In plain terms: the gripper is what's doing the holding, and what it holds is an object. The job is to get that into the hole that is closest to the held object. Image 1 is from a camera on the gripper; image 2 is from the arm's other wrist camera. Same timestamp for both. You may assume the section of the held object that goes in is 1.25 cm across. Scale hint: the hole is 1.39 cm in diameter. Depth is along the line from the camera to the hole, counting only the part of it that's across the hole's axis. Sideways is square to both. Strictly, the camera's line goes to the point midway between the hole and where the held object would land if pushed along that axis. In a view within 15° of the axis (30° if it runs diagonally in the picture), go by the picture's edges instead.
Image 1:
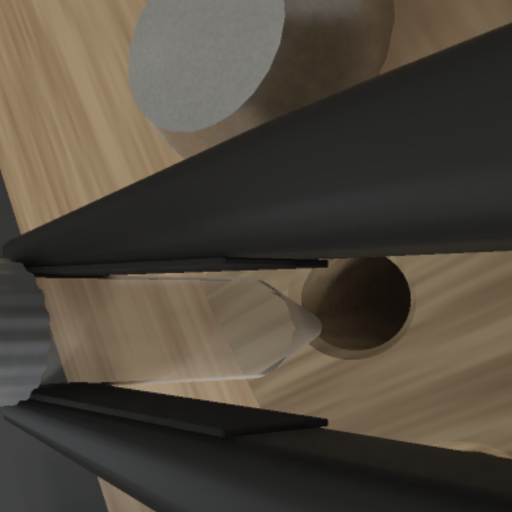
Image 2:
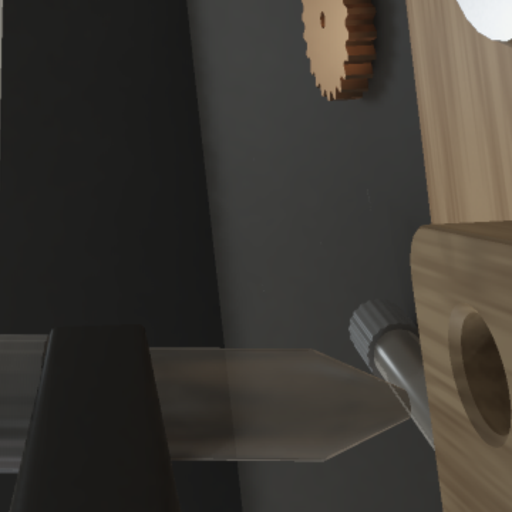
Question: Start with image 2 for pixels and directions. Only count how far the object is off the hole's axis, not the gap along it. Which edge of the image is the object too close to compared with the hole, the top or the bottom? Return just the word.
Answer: bottom
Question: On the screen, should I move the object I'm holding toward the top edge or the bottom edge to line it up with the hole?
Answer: top
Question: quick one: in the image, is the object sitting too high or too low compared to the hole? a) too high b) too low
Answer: b
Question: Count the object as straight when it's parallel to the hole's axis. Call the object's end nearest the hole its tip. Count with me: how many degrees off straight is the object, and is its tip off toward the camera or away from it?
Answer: 3 degrees, toward the camera.
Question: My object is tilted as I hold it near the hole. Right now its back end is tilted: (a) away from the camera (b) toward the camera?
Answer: a
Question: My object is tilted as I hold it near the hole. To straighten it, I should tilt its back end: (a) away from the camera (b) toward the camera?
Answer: b
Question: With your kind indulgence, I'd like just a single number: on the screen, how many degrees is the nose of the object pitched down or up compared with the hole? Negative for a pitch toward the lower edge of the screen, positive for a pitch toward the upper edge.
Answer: -3°
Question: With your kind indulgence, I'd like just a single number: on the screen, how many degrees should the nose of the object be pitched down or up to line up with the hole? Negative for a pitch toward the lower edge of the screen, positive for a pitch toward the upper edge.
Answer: +3°
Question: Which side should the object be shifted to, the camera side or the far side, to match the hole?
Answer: The camera side, 1.8 mm.
